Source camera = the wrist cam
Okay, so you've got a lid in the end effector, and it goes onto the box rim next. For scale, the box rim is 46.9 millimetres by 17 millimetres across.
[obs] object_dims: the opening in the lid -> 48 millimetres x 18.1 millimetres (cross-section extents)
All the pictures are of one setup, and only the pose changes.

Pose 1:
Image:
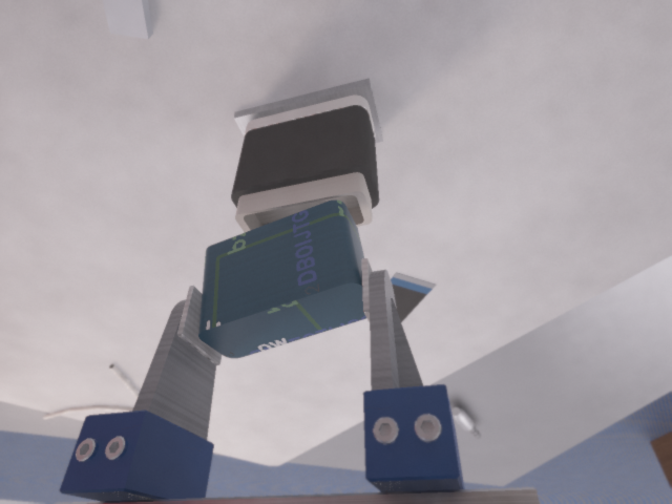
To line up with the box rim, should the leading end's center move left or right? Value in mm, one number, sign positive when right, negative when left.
6.6
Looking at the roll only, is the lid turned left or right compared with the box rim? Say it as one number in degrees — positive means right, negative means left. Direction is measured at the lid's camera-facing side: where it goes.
-5
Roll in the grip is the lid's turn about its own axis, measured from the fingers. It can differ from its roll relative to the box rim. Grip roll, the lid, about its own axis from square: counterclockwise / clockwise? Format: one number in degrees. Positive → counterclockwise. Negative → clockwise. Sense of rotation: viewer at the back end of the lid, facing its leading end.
5
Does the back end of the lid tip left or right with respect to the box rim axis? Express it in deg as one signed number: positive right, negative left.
8
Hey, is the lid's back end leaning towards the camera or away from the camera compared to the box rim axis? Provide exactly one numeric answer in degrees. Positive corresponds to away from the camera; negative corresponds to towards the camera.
-3

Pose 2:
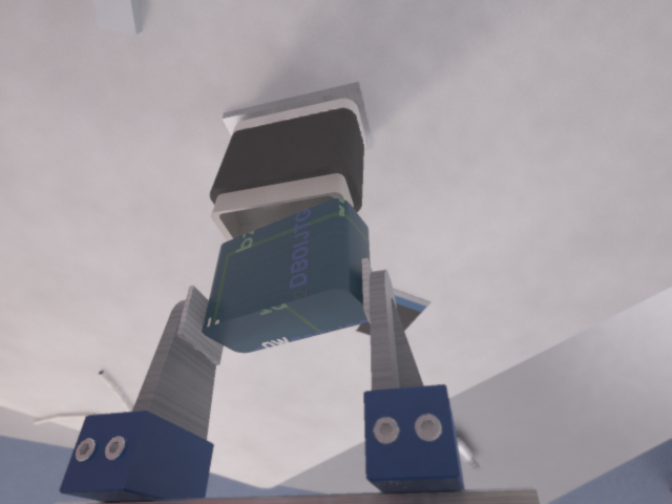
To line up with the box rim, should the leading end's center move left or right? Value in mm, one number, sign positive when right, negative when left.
-4.9
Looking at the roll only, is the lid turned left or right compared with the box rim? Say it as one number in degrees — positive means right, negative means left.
-14
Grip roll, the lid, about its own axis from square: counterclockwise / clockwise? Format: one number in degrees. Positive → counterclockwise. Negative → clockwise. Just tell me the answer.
14
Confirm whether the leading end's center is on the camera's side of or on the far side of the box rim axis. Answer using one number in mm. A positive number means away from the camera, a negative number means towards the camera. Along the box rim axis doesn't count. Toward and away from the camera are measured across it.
1.8
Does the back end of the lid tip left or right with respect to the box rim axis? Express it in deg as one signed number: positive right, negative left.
4
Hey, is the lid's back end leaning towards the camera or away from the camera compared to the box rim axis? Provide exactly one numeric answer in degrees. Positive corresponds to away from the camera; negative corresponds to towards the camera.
3

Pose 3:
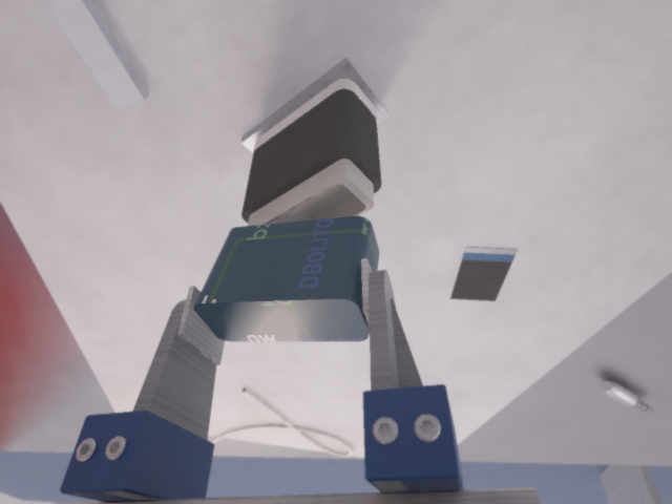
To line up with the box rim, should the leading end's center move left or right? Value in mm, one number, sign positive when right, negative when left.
0.8
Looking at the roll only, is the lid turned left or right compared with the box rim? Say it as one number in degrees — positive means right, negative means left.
23
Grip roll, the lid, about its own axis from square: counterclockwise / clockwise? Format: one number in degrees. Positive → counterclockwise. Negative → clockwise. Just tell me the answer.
0
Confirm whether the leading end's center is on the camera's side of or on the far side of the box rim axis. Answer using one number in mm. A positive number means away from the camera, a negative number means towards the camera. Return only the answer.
2.3
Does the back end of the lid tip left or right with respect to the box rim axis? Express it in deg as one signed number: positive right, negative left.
-9
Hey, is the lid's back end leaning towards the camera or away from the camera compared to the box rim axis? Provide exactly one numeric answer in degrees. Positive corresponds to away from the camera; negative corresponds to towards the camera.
-4

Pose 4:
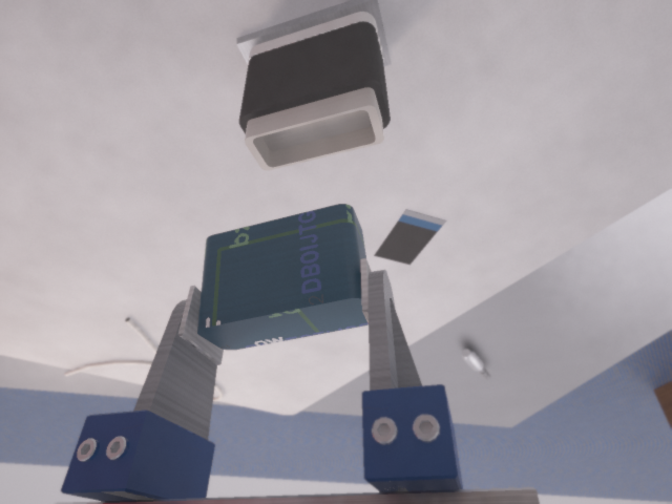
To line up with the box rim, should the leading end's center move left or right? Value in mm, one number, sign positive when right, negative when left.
8.5
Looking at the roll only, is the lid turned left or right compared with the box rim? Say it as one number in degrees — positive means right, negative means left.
2
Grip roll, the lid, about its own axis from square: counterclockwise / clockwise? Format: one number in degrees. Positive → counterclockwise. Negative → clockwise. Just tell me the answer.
0
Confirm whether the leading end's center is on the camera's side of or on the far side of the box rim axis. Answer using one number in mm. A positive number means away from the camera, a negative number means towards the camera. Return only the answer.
13.9
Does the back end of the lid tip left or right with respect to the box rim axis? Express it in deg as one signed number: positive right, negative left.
4
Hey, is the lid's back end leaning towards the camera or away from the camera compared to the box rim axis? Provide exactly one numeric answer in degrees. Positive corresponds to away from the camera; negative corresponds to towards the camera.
0

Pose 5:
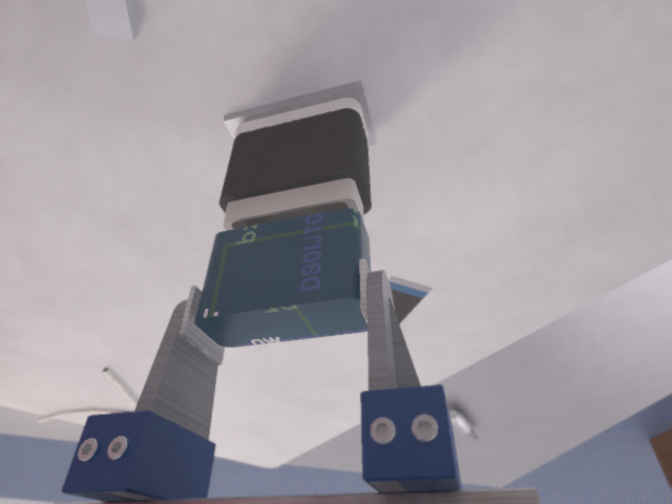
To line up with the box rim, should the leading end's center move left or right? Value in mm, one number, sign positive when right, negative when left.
0.0
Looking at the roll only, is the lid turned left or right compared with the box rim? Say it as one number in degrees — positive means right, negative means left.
0
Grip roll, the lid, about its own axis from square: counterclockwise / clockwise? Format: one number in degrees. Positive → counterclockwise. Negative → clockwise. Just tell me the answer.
0
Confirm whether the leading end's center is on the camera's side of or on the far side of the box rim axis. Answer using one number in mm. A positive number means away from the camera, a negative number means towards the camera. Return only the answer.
0.0
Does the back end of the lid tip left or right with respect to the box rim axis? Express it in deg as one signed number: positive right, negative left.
0
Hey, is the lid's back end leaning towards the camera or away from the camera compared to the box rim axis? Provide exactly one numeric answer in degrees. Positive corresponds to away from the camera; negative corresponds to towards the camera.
0

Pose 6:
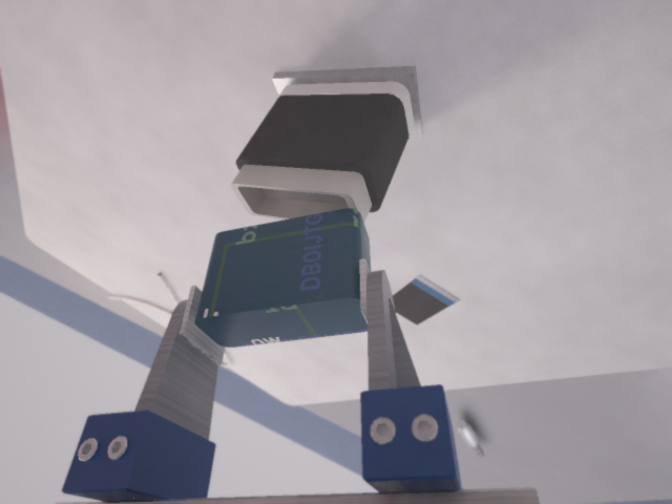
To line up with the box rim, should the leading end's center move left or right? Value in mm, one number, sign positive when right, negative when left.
-4.6
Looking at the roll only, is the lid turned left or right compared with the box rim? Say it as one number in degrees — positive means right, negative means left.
0
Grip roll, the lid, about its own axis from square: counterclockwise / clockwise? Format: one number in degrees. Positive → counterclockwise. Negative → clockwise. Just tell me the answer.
0
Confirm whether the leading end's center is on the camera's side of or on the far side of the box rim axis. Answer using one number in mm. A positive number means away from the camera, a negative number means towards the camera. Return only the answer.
4.4
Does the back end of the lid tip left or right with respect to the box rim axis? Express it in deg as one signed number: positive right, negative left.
17
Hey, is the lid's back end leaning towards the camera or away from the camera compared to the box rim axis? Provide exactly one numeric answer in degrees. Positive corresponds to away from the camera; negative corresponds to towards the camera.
-13

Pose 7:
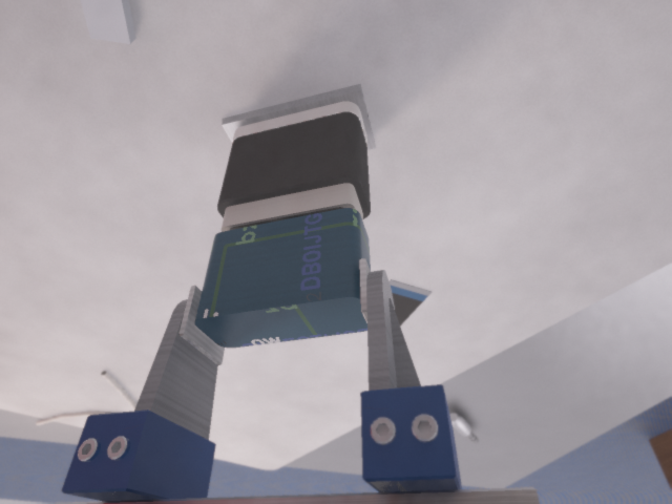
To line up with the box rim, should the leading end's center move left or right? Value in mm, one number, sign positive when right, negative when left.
-0.1
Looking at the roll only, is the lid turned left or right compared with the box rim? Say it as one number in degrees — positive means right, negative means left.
0
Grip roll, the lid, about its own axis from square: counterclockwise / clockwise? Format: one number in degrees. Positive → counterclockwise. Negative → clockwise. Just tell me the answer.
0
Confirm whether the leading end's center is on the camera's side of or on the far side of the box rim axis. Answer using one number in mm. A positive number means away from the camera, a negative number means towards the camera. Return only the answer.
0.0
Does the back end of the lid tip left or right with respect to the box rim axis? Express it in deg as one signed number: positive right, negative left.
0
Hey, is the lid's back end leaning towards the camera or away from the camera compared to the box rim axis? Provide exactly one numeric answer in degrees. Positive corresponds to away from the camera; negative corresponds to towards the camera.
0

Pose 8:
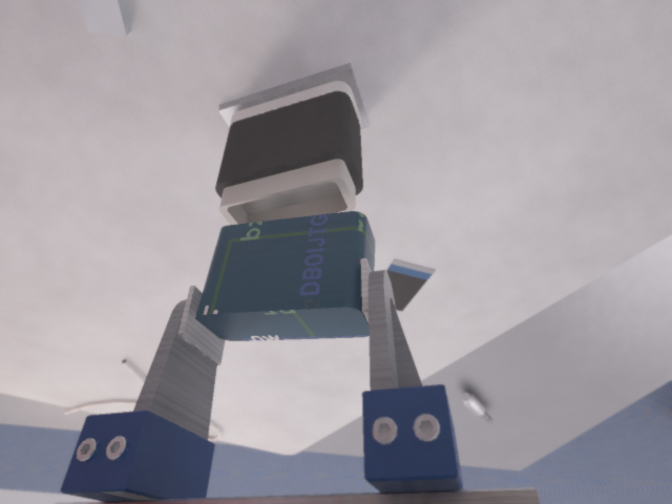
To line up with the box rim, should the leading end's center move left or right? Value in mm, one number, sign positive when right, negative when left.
-4.4
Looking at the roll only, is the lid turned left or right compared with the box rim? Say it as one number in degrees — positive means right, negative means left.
3
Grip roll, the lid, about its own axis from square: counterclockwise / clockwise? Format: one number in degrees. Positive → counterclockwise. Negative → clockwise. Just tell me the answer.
0
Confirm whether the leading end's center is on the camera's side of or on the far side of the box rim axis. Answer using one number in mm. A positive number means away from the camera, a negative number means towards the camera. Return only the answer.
-1.7
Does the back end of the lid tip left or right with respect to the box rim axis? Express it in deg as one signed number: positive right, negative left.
-4
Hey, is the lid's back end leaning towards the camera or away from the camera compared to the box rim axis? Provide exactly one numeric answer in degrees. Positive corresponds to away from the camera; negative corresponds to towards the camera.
4
